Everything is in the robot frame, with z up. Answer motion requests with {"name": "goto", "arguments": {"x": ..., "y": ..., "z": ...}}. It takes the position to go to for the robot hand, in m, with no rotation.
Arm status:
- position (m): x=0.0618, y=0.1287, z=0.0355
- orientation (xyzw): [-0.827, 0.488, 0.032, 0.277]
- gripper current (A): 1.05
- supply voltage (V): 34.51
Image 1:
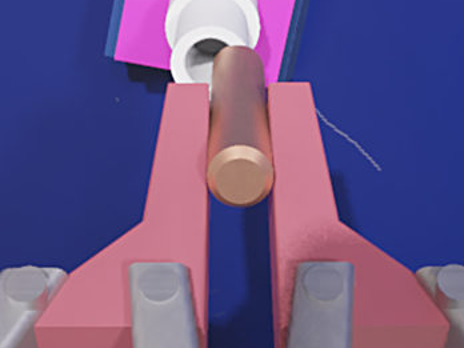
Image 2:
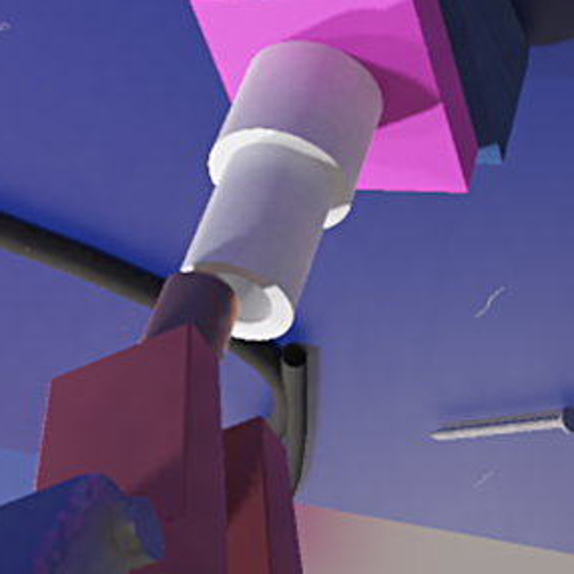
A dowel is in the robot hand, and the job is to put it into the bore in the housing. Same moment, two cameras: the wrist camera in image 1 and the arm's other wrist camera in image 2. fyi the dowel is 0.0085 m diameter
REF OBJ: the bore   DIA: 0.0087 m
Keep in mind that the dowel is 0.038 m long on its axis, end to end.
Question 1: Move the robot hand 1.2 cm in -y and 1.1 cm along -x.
{"name": "goto", "arguments": {"x": 0.0508, "y": 0.1167, "z": 0.0355}}
